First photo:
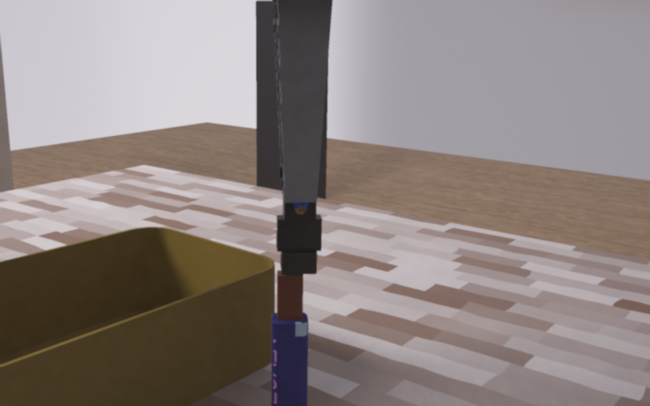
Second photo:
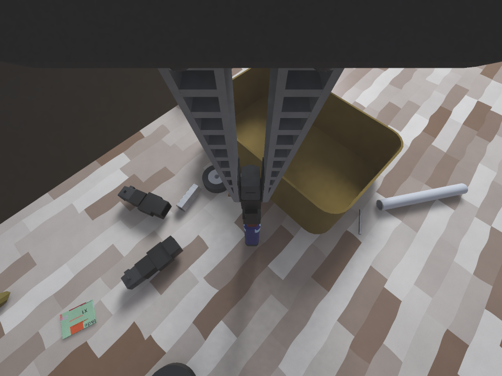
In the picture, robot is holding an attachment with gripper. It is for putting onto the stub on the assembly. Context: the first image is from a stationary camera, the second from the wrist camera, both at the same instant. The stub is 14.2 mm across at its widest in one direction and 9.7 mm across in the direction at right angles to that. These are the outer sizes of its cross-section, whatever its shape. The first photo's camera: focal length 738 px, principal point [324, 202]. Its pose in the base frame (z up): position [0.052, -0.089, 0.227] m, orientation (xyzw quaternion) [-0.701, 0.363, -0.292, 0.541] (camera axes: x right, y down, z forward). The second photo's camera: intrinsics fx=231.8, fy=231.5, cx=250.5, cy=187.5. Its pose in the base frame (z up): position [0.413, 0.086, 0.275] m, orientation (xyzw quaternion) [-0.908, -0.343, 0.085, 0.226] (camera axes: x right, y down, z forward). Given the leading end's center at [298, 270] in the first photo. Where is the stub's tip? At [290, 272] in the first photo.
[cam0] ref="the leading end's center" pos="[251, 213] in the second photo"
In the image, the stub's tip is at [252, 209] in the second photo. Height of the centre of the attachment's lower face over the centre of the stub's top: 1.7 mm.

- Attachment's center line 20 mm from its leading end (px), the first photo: [298, 235]
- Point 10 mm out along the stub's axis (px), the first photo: [290, 255]
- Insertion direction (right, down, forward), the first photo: [-0.02, 0.97, 0.24]
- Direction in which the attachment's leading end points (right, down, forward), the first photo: [-0.02, 0.97, 0.26]
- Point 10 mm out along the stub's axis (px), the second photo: [252, 204]
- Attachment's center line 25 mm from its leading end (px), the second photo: [251, 201]
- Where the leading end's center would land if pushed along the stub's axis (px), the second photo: [251, 214]
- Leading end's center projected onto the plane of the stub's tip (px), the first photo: [298, 273]
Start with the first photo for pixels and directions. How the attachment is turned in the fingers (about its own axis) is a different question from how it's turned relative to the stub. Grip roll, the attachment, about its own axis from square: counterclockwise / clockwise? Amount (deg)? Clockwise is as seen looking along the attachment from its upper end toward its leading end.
0°
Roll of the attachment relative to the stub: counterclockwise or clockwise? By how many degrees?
1° counterclockwise
